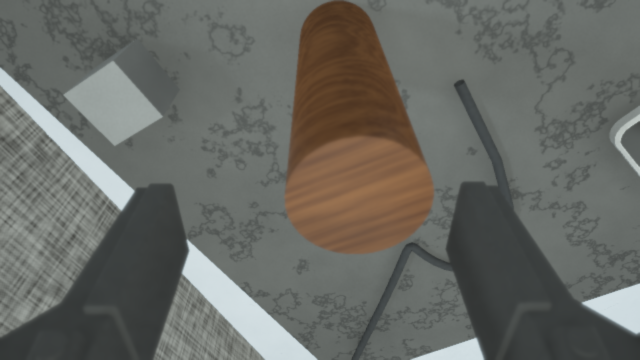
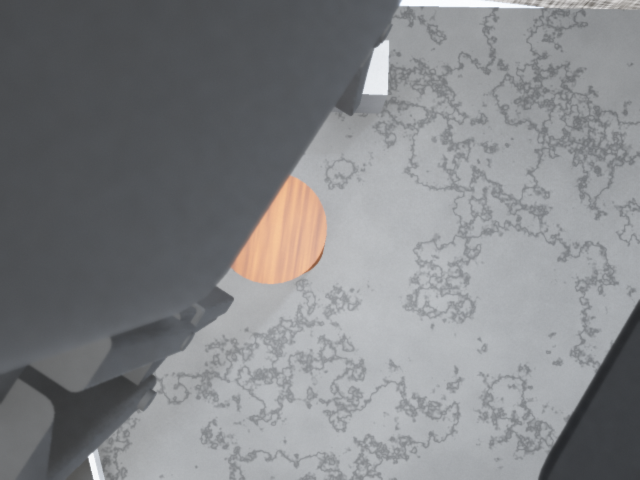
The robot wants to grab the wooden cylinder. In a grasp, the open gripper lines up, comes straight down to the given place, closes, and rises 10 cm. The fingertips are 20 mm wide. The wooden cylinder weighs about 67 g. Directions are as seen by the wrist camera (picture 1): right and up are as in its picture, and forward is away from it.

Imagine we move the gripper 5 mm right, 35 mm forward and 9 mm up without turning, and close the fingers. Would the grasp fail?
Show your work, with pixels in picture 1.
Open fingertips: (229, 182) and (434, 180)
Their height above the table: 80 mm
Way in: clear.
The fingers overlap it by 39 mm from their tips.
They meet a corner or a slope.
That's too steep for friction to hold.
Answer: Yes

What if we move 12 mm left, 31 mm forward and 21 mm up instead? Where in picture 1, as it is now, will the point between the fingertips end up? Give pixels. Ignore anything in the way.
(280, 146)

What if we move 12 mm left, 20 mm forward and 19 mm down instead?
(277, 275)

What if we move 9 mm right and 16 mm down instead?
(351, 279)

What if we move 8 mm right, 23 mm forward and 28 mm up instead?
(343, 121)
